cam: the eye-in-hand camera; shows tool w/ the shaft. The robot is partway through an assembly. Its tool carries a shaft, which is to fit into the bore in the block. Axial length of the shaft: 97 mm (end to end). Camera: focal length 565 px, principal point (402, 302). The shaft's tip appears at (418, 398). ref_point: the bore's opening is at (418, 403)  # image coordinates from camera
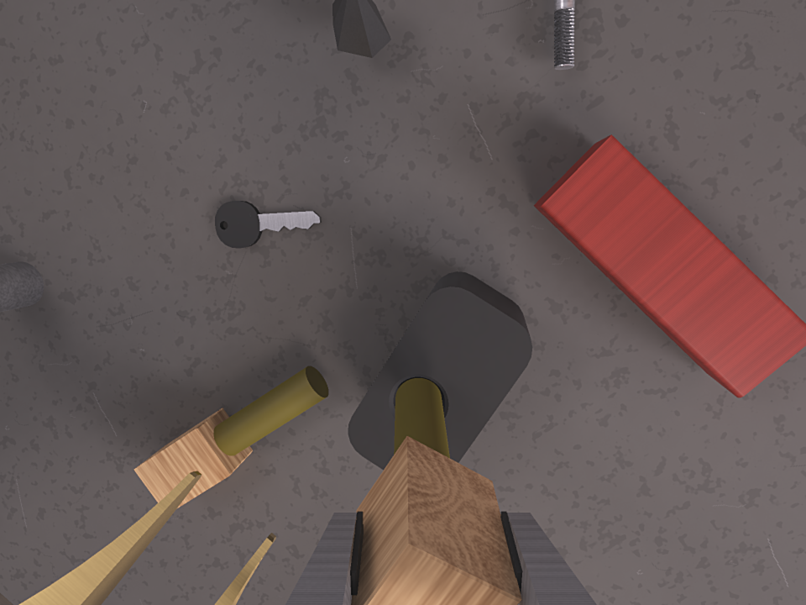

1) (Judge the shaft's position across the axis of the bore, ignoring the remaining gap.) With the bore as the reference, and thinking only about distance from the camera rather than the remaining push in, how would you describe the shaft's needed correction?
Further from the camera

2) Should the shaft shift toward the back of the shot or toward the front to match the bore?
Toward the back

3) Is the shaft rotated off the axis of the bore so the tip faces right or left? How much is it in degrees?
Left, 10°

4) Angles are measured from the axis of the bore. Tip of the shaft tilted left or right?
Left

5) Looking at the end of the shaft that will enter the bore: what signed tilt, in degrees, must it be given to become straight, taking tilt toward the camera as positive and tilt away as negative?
-4°

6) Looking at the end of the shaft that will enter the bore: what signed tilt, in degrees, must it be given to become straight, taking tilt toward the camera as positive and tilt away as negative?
-4°
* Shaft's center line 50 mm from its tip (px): (423, 480)
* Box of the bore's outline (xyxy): [392, 378, 444, 428]
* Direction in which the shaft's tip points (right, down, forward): [0.00, -0.30, 0.95]
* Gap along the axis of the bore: 12 mm
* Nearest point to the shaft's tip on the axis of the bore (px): (414, 414)
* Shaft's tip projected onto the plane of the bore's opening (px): (422, 388)
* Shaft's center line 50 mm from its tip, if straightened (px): (397, 459)
